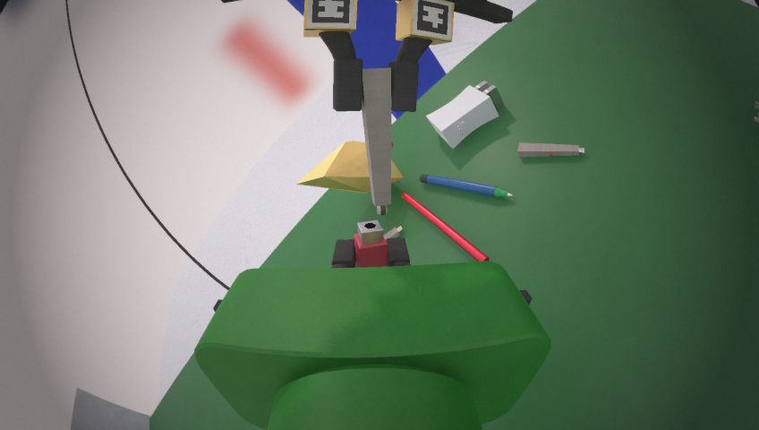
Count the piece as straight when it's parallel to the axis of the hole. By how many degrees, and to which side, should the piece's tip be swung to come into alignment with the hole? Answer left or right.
3 degrees, left

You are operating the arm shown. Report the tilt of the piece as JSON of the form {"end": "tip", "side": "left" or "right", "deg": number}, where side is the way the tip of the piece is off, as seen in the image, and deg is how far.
{"end": "tip", "side": "right", "deg": 3}

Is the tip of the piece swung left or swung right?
It's swung right.

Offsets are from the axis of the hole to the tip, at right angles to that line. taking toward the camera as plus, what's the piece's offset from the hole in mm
-7.2 mm

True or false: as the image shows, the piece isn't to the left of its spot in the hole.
True

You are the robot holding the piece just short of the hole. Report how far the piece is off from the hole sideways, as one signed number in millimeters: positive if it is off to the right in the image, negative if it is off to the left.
+5.3 mm

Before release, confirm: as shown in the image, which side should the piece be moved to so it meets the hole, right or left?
Left
